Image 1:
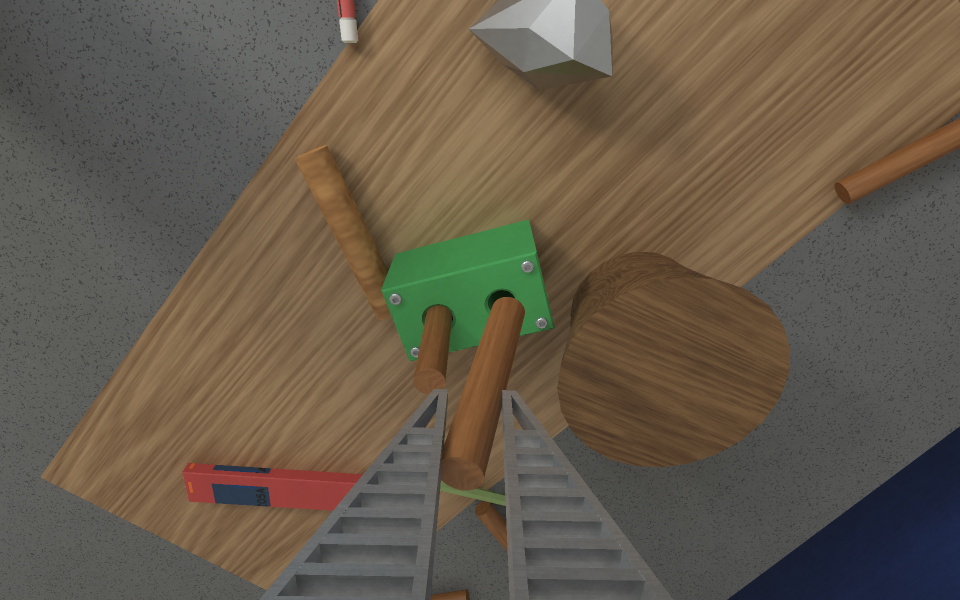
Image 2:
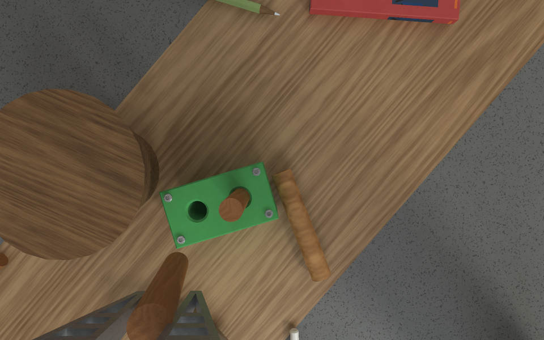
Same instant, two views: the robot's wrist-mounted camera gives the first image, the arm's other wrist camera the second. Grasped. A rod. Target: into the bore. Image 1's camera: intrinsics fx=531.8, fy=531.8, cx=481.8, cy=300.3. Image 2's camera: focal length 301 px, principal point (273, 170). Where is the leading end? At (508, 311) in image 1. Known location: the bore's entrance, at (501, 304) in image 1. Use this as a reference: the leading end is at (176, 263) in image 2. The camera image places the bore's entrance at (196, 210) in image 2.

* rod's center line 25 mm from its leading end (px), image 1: (496, 352)
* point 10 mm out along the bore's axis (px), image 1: (502, 314)
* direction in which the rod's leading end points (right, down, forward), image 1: [0.20, -0.53, 0.82]
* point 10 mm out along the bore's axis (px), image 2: (193, 213)
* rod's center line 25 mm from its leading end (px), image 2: (170, 276)
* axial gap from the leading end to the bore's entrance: 45.5 mm
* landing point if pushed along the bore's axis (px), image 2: (196, 241)
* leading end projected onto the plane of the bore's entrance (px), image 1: (504, 263)

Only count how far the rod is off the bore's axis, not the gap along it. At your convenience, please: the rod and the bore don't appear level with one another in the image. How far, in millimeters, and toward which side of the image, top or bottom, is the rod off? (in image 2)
Toward the bottom, 20.7 mm

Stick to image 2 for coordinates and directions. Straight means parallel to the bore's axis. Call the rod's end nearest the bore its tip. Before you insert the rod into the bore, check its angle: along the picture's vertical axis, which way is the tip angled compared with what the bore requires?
Down

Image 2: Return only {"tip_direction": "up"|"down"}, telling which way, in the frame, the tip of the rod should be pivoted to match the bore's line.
{"tip_direction": "up"}

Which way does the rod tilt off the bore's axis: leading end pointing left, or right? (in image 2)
left

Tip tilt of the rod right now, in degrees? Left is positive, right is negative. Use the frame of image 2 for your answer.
+11°

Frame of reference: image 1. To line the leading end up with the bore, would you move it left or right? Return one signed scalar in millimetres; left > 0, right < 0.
2.4

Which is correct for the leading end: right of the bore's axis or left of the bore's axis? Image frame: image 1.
right
